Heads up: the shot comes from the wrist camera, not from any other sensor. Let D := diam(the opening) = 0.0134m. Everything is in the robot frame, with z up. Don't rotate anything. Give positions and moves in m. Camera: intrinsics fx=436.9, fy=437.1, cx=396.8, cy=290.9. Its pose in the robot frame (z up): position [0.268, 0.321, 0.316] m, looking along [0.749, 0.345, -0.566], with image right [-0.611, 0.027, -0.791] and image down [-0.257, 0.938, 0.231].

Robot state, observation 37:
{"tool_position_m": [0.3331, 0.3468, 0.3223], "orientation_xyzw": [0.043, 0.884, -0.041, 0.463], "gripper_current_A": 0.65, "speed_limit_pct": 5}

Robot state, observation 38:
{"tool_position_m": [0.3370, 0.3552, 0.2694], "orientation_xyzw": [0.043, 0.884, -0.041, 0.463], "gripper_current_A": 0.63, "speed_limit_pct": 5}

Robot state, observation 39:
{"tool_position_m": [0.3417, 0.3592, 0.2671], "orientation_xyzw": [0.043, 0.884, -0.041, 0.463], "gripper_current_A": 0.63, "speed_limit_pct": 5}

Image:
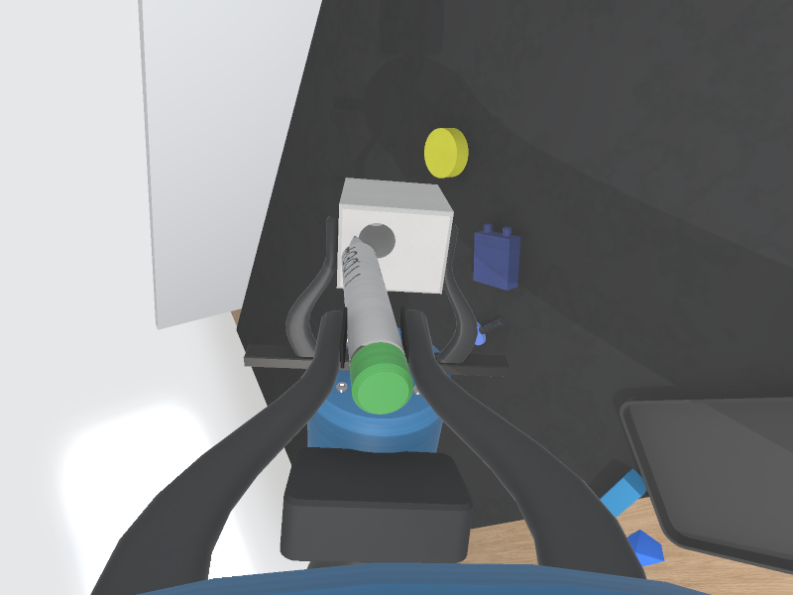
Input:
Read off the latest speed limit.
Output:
5%
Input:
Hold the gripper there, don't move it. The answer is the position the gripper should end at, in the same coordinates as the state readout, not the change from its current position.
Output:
[0.3417, 0.3592, 0.2671]
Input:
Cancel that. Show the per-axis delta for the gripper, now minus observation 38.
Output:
[0.0047, 0.0040, -0.0023]
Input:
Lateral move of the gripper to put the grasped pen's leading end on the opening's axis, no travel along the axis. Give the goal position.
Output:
[0.3374, 0.3610, 0.2606]
